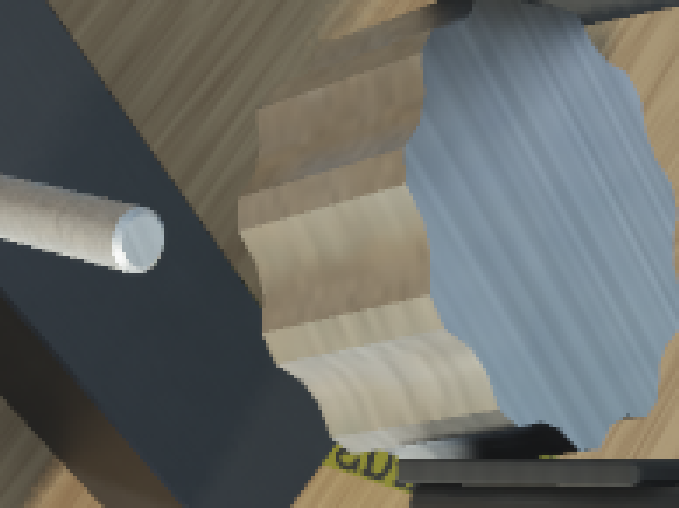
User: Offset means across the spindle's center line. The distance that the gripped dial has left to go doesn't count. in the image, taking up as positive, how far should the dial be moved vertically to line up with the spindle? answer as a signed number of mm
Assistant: -3.5 mm
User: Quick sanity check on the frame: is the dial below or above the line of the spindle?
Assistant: Above
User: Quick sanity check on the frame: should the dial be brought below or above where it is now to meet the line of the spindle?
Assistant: Below
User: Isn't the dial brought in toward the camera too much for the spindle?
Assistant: Yes
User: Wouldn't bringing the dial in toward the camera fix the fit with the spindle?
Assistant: No
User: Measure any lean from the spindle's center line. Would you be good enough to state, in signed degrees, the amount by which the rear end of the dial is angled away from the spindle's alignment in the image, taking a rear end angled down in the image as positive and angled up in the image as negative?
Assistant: -20°
